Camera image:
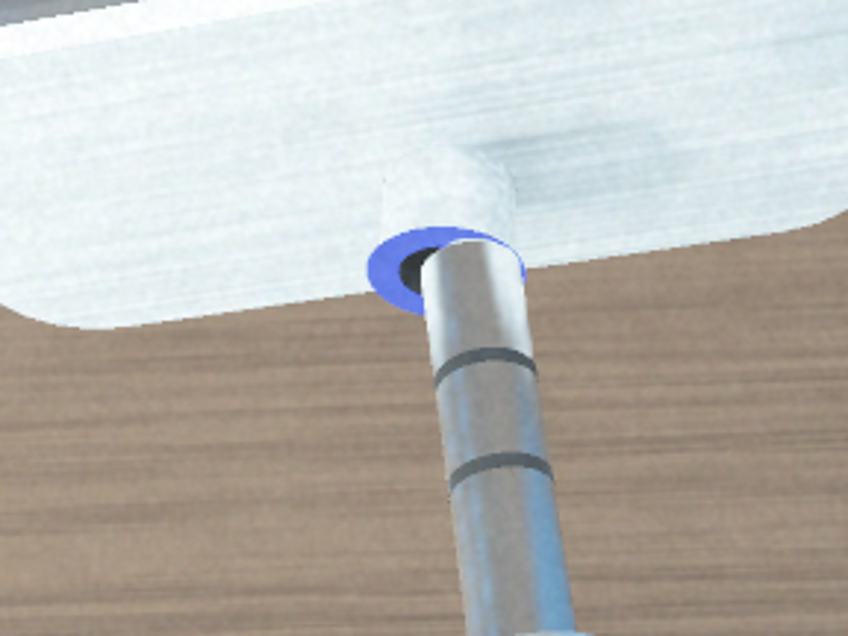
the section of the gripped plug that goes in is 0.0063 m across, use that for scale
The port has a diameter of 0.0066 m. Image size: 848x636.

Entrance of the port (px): (446, 273)
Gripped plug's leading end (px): (468, 259)
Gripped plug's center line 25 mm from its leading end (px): (518, 604)
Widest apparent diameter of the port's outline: 96 px
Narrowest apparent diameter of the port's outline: 54 px
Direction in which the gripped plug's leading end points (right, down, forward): [-0.14, -0.86, 0.49]
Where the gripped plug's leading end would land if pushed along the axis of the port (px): (471, 183)
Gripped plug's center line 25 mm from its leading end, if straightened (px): (456, 612)

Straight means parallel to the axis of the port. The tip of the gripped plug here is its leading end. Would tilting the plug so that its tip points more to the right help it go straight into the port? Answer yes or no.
yes

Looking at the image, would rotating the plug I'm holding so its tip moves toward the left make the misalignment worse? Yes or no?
Yes

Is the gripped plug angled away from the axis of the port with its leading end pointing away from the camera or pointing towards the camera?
Away

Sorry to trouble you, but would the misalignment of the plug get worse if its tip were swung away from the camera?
Yes

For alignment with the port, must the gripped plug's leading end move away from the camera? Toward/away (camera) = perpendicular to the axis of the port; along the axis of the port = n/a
Yes

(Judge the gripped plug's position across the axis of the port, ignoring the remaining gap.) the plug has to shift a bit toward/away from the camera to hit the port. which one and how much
away, 10 mm
